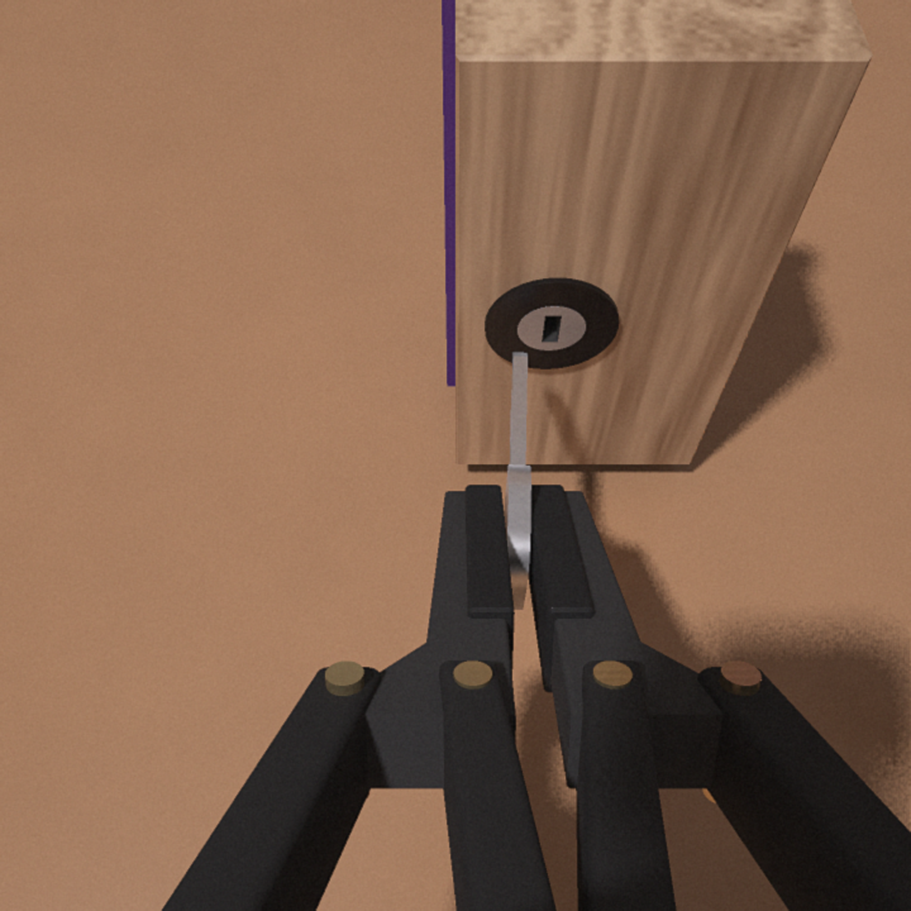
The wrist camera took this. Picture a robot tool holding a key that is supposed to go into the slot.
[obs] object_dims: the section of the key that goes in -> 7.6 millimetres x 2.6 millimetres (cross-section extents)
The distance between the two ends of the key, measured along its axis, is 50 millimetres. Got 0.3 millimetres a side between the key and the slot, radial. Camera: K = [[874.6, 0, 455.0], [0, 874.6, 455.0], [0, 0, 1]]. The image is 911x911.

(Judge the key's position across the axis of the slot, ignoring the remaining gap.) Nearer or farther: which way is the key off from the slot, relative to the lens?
Nearer
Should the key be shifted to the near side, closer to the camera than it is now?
No
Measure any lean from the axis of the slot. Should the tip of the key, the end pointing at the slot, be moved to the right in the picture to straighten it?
No
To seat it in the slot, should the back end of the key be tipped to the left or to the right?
right
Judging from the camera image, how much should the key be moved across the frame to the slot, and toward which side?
7 mm toward the right
